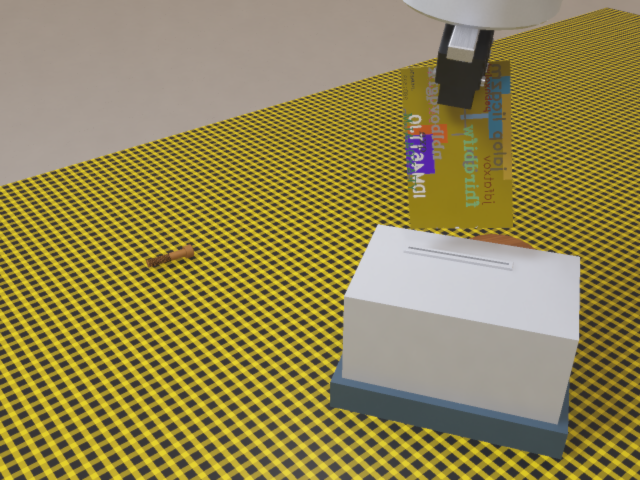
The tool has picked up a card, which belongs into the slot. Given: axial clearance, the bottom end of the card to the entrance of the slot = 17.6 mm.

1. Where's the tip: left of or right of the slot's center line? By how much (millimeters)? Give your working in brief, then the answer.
Tip at (460, 228), slot at (457, 255)
Gap along the axis ≈ 17.6 mm
Pushed straight in, it lands at (457, 255)
Its miss has a component of 0.6 px left
Scale that way ≈ 1.86 px/mm
Offset = 0.6 / 1.86 = 0.3 mm
=> 0.3 mm left

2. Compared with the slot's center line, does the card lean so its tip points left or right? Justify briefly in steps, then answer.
Tip at (460, 228)
50 mm back along its center line: (457, 135)
If it were straight, that would be at (471, 142)
The difference has a component of 15.5 px left
At about 2.01 px/mm, that's 15.5 / 2.01 = 7.7 mm
Its top leans asin(7.7 / 50) = 9° that way, so its tip points right
=> Right

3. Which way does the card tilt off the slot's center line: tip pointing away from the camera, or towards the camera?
Towards
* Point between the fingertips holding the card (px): (457, 95)
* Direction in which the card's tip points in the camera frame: [0.10, 0.95, 0.31]
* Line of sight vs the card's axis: 72°
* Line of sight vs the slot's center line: 57°
